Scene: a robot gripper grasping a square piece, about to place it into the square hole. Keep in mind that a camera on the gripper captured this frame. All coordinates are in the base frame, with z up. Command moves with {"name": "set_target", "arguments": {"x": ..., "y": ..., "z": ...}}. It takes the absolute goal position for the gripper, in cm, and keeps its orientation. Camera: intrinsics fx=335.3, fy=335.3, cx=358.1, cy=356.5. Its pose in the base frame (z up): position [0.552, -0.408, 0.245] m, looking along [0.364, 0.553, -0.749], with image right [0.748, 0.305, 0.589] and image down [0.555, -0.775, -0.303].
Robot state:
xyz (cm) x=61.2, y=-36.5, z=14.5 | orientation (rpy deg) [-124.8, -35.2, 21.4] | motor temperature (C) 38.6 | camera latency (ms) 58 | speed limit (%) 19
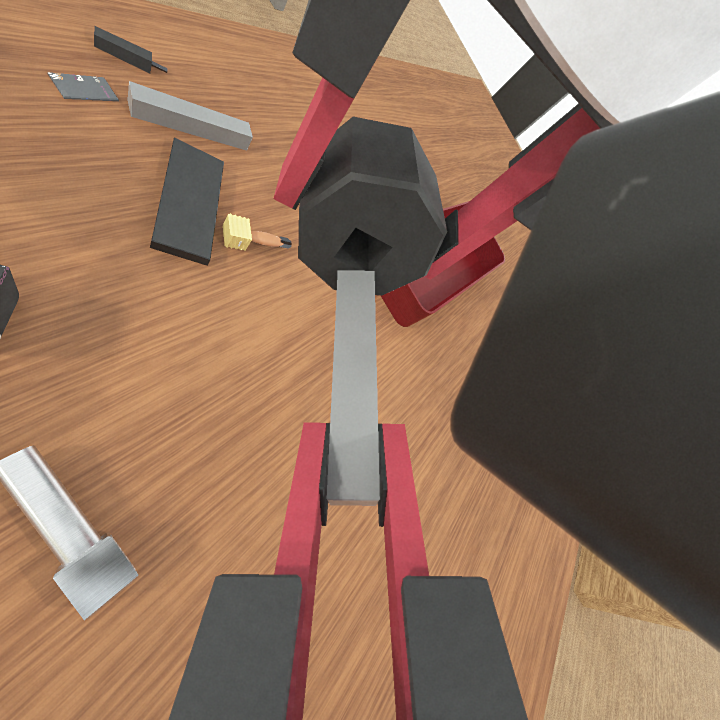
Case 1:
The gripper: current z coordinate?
14.5

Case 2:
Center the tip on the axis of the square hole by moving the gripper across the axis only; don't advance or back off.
{"name": "set_target", "arguments": {"x": 60.4, "y": -36.5, "z": 16.0}}
